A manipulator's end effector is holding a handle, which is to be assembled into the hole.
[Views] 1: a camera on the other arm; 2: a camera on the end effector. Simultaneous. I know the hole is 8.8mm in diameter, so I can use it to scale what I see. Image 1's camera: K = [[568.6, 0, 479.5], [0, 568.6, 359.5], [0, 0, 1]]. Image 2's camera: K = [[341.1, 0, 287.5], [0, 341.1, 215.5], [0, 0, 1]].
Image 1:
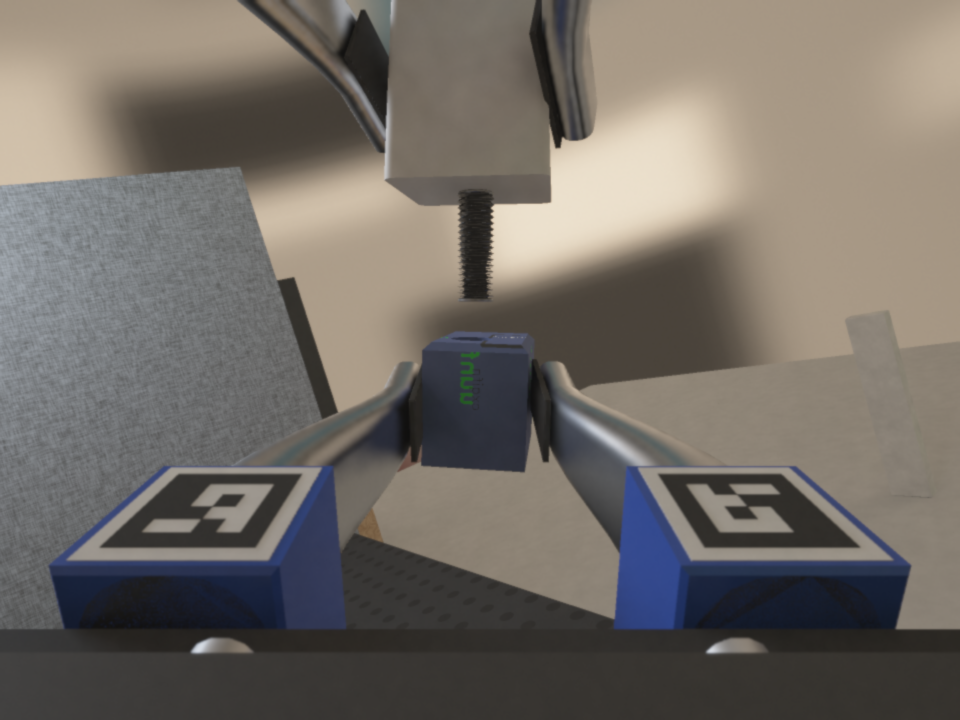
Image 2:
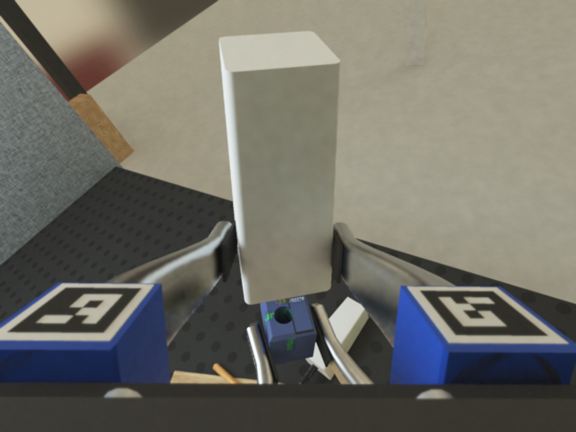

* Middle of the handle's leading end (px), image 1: (475, 301)
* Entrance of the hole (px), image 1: (471, 338)
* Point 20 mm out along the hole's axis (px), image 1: (473, 242)
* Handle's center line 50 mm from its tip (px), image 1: (476, 60)
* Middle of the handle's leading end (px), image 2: (282, 297)
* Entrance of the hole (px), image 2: (283, 315)
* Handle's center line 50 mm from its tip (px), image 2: (279, 213)
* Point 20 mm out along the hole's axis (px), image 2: (284, 289)
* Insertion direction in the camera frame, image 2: [-0.02, 0.72, 0.69]
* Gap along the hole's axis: 8 mm
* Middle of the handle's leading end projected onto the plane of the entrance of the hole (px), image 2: (282, 306)
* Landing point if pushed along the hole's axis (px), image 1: (475, 337)

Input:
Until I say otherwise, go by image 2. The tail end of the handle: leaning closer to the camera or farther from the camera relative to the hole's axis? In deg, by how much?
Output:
Farther, 1°

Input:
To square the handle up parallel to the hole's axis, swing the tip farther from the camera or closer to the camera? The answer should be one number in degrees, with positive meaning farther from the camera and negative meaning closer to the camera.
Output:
1

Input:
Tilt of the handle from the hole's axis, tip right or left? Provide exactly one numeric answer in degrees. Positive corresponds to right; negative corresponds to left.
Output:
1

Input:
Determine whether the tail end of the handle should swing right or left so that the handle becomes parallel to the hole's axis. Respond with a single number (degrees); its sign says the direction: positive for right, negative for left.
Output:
1

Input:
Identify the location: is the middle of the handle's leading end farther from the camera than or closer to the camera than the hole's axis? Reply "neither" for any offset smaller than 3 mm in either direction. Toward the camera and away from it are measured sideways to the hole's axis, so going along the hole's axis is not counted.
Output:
Farther

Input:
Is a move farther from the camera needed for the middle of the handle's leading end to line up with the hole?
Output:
No

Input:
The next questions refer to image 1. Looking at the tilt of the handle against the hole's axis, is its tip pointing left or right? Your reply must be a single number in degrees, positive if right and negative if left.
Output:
1
